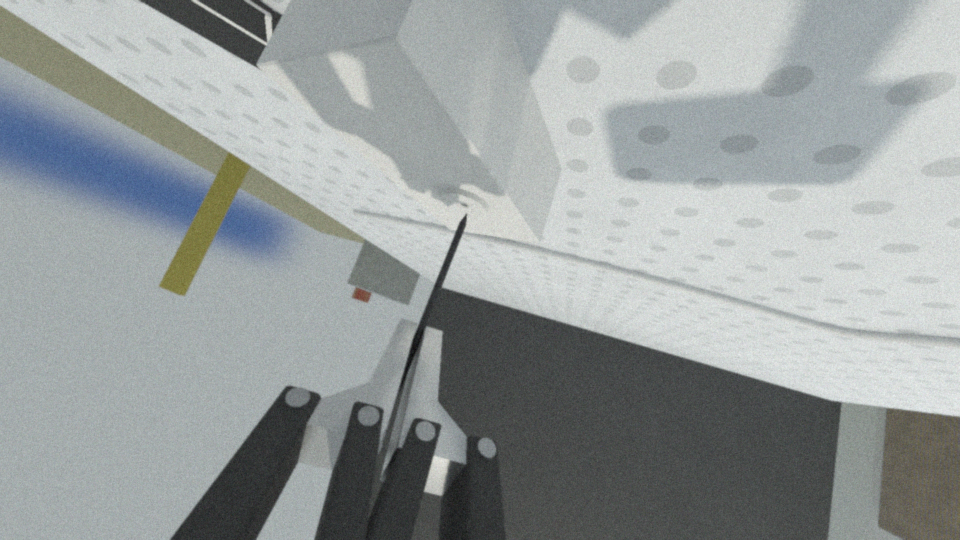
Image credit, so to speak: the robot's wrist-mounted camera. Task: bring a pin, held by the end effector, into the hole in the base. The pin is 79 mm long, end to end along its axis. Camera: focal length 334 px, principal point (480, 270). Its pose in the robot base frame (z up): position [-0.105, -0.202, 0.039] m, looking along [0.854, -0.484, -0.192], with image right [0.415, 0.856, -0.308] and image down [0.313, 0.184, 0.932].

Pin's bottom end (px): (466, 213)
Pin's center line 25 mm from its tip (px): (440, 280)
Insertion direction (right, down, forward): [0.31, -0.93, 0.19]
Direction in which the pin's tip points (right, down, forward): [0.35, -0.92, 0.19]
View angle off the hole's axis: 70°
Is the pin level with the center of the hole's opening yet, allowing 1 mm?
No
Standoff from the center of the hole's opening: 3.0 mm
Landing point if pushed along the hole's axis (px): (469, 205)
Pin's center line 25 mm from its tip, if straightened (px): (443, 281)
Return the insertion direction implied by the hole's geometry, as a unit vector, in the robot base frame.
[0.00, 0.00, -1.00]
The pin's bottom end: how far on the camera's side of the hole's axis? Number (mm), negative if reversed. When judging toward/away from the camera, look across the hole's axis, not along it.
2.2
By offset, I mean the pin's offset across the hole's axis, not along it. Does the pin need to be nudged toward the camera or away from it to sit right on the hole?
Away from it
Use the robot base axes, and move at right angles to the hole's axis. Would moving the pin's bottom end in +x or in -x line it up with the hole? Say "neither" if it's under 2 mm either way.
neither
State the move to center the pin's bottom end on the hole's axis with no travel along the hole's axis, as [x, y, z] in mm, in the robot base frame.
[0.7, -2.8, 0.0]
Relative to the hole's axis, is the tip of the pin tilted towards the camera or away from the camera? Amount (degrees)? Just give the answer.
0°
